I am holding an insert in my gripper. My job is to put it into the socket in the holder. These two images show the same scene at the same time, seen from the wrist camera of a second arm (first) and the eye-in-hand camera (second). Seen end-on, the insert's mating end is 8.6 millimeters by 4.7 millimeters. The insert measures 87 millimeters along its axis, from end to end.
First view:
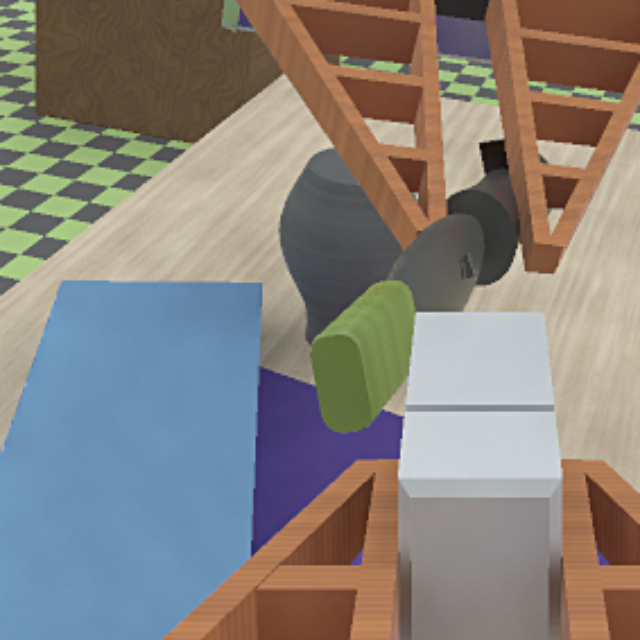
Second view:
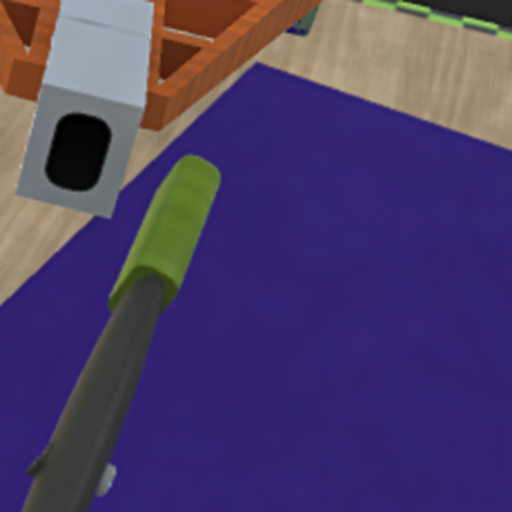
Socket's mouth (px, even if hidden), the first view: (480, 393)
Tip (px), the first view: (340, 383)
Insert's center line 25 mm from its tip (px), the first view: (417, 300)
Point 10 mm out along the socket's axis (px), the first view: (480, 336)
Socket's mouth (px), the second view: (77, 152)
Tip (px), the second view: (188, 184)
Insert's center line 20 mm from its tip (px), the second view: (131, 324)
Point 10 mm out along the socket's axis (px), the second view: (68, 210)
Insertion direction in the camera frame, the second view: [0.14, -0.49, 0.86]
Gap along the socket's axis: 1.2 mm
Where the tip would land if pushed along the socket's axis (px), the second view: (188, 178)
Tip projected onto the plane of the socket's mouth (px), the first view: (339, 390)
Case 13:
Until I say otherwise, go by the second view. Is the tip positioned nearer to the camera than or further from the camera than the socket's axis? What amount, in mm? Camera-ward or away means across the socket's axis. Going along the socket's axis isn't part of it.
1.8 mm further
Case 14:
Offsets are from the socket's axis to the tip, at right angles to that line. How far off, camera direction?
1.8 mm too far from the camera.
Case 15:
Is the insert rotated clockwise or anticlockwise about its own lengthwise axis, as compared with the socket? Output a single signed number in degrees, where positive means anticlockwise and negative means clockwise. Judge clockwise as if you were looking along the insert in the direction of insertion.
-12
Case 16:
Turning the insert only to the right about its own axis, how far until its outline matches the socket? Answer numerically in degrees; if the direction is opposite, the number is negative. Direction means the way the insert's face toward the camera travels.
-12
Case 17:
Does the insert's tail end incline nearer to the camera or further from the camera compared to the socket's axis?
Further
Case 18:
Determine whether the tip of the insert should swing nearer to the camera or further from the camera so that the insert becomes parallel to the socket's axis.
Further
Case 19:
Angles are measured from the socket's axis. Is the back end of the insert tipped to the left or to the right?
left
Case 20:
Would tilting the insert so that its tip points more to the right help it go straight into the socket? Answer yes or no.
no
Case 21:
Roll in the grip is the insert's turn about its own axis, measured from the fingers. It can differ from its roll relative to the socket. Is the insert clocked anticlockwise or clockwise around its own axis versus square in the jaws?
Clockwise
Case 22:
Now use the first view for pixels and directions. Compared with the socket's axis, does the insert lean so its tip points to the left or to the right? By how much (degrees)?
13° left
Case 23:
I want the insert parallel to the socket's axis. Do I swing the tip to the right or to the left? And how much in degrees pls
13° right
